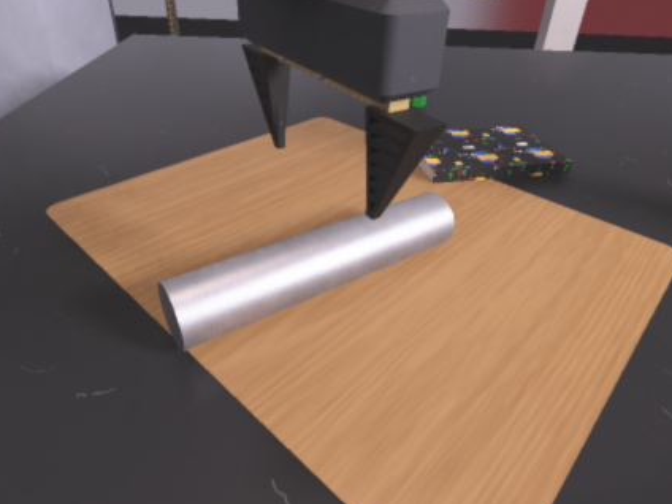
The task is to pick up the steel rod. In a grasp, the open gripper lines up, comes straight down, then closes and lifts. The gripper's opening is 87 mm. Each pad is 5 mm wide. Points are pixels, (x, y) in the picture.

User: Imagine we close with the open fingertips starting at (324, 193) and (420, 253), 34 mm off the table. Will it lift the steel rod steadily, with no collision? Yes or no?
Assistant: No
